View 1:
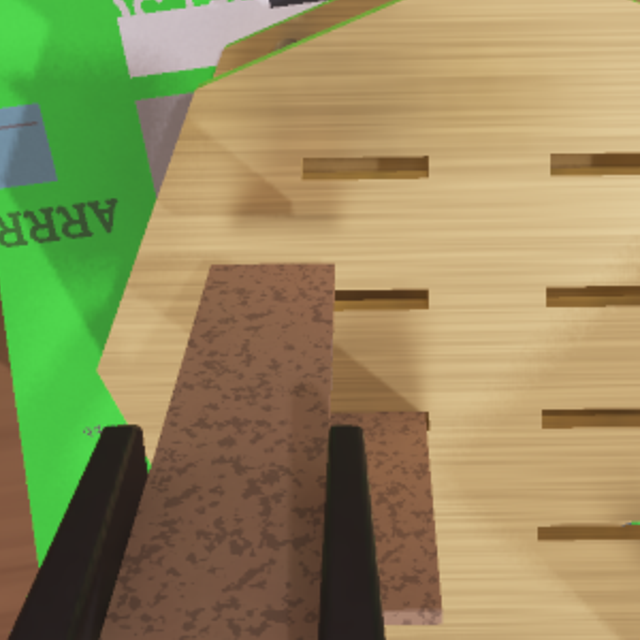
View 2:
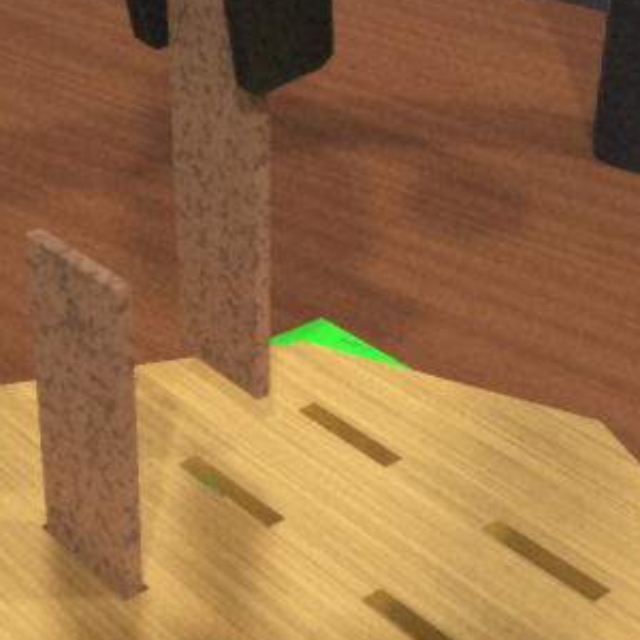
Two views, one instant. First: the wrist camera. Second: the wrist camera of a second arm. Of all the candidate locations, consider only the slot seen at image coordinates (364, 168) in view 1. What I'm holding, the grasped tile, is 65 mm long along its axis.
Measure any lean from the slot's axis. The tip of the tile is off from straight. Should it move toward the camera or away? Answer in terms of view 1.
away
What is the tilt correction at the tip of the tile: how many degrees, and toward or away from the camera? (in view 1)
2° away from the camera
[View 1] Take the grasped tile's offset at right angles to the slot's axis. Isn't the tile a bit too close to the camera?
No
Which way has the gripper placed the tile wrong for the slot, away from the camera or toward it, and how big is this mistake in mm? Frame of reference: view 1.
Away from the camera, 13.3 mm.
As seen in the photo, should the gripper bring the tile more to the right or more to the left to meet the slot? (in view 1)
It should bring it more to the right.
